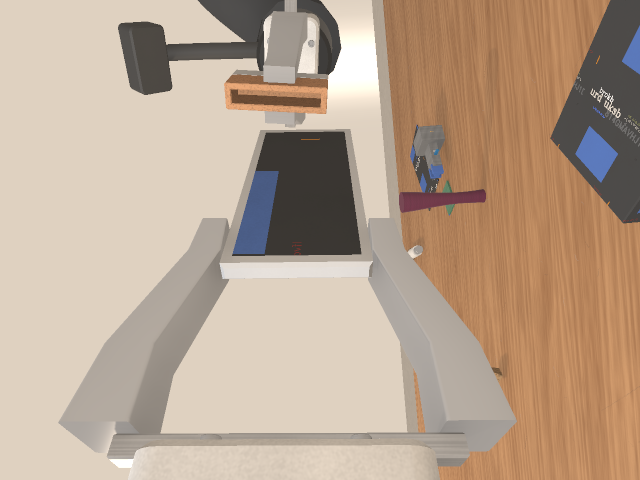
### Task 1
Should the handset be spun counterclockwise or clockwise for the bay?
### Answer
Clockwise
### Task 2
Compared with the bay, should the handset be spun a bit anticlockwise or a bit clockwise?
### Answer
clockwise
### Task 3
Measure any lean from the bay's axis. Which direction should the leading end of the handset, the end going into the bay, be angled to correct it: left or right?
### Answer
right
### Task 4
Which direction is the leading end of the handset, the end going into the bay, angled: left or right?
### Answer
left
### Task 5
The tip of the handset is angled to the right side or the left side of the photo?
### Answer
It is angled to the left side.
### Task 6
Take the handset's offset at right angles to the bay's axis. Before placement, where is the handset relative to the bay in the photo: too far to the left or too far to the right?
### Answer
It's too far to the right.
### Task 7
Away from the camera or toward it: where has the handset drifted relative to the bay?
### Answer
Away from it
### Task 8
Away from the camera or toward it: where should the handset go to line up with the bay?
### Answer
Toward it
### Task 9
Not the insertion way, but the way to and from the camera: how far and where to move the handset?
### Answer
11 mm closer to the camera
